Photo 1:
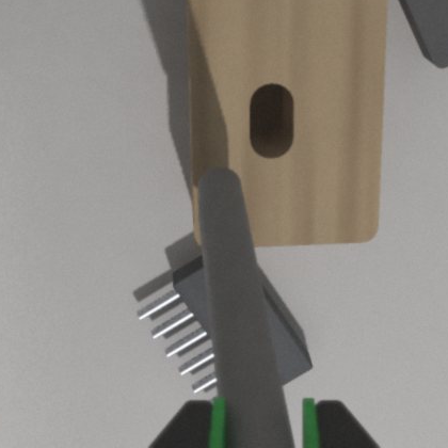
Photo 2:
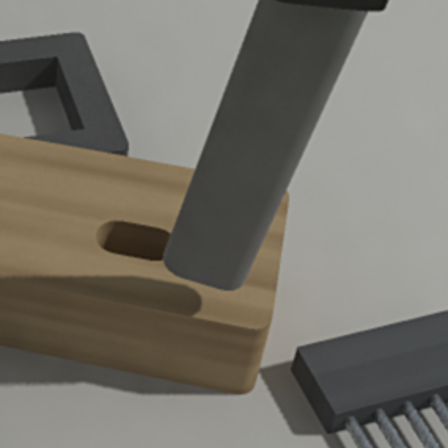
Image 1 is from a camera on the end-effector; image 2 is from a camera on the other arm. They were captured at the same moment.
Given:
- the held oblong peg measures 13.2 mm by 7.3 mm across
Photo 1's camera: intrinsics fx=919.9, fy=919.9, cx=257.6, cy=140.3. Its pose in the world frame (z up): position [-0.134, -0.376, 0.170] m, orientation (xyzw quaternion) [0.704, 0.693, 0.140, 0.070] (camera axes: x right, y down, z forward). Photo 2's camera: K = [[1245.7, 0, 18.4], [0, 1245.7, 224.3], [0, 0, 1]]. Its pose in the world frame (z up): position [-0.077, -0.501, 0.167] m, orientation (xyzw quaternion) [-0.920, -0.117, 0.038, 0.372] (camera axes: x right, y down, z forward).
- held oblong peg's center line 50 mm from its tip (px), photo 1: (250, 403)
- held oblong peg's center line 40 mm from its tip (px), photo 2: (286, 70)
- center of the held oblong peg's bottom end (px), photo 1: (219, 201)
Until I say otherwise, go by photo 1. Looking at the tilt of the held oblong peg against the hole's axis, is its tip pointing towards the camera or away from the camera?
towards
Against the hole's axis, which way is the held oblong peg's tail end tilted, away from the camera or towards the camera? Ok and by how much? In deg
away, 8 degrees
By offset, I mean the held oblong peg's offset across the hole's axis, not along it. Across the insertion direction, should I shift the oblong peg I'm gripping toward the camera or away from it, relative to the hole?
I should shift it toward the camera.
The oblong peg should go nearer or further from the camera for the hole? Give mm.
Nearer, 9.0 mm.
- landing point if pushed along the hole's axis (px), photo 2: (198, 297)
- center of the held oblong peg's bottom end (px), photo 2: (204, 267)
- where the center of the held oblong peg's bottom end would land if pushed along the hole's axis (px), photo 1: (217, 187)
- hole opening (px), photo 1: (271, 121)
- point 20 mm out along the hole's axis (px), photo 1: (286, 157)
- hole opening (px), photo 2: (136, 240)
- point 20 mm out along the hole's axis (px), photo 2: (147, 151)
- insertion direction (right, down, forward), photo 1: [-0.10, -0.29, 0.95]
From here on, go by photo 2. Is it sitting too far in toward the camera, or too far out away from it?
Too far in toward the camera
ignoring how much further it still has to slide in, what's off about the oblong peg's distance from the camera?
it's too close
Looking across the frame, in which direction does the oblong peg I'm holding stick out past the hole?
To the right.
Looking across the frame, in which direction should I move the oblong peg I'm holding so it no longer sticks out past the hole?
To the left.
